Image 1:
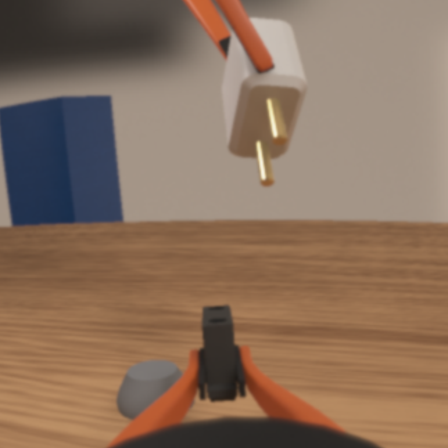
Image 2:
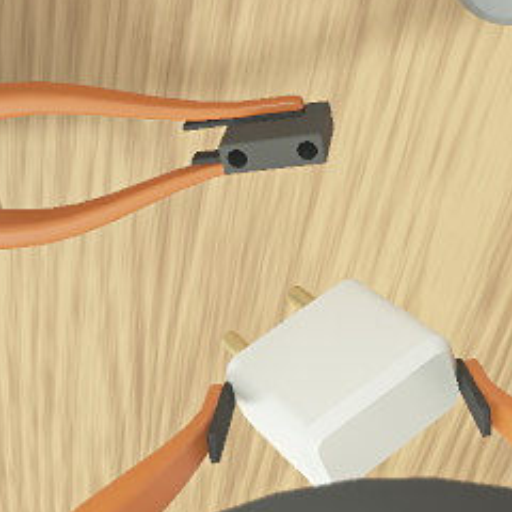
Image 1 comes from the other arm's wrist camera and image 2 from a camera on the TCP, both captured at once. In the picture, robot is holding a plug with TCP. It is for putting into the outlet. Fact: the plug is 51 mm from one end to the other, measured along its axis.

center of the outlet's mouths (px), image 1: (216, 314)
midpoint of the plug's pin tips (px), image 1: (273, 163)
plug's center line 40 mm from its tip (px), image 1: (258, 77)
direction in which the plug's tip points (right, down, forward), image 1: [0.06, 0.89, -0.45]
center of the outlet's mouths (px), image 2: (271, 154)
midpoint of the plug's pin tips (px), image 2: (261, 315)
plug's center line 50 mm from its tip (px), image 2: (388, 418)
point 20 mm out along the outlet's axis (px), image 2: (260, 190)
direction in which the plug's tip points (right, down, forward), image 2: [-0.55, -0.42, 0.73]
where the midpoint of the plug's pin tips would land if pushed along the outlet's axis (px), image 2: (286, 220)
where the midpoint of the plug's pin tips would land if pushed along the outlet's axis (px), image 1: (282, 309)
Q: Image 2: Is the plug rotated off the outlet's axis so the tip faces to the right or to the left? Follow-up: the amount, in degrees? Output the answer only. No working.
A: left, 34.5 degrees
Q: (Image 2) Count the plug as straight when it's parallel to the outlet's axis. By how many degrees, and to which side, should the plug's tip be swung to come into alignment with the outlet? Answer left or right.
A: 34.5 degrees, right
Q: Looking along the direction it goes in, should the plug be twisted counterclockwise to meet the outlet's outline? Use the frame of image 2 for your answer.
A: No.
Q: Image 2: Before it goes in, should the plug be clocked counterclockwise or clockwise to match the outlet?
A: clockwise
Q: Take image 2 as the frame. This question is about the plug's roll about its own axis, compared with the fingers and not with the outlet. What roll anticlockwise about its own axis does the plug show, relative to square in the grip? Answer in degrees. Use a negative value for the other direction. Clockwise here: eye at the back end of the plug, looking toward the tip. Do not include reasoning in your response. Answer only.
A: +14.5
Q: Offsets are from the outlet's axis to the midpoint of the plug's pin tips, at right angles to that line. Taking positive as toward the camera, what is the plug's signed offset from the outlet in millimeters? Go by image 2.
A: -18.1 mm
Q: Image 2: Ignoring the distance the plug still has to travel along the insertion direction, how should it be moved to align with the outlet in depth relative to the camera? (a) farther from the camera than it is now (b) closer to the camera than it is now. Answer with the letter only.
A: b
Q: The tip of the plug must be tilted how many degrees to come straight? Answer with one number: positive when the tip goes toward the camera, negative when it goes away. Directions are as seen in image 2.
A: +19.2°
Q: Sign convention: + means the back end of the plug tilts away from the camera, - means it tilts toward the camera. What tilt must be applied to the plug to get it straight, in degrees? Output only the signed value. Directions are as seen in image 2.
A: +19.2
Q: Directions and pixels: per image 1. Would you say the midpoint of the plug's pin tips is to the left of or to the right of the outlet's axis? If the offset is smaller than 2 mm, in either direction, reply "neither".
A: right
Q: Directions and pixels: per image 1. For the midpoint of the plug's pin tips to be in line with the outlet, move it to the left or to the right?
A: left
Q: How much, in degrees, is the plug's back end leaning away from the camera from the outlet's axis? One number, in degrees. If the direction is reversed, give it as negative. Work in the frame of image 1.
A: +38.8
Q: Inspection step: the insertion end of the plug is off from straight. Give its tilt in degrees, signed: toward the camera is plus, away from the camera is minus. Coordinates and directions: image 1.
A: 38.8°
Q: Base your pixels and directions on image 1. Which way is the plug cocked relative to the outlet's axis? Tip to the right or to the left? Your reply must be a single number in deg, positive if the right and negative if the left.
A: +2.2
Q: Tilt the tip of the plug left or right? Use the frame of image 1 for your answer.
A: Left
